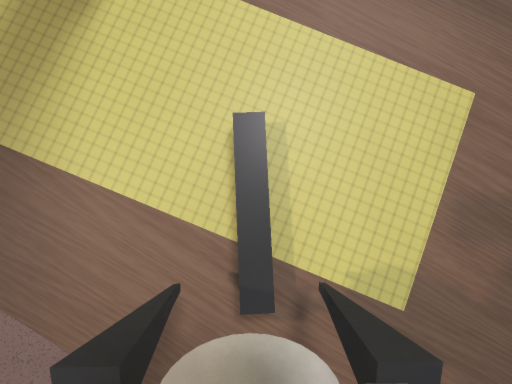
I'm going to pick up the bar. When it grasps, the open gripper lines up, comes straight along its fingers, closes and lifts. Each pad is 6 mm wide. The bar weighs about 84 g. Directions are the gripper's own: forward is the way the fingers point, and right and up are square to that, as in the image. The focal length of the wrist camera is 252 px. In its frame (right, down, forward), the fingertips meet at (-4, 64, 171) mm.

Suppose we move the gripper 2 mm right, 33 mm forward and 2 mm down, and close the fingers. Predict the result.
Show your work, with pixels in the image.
Open fingertips: (193, 267) and (309, 266)
Their height above the table: 7 mm
Way in: clear.
The fingers overlap it by 19 mm from their tips.
Width at the pads: 24 mm
Once gripped, the pads press on it head-on.
Weight: about 84 g
Center of mass: (252, 209)
The pads can hold that.
Answer: It's held firmly, and lifts cleanly.

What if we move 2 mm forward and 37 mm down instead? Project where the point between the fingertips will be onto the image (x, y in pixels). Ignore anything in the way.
(249, 332)

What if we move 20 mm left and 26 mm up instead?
(220, 250)

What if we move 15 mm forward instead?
(250, 276)
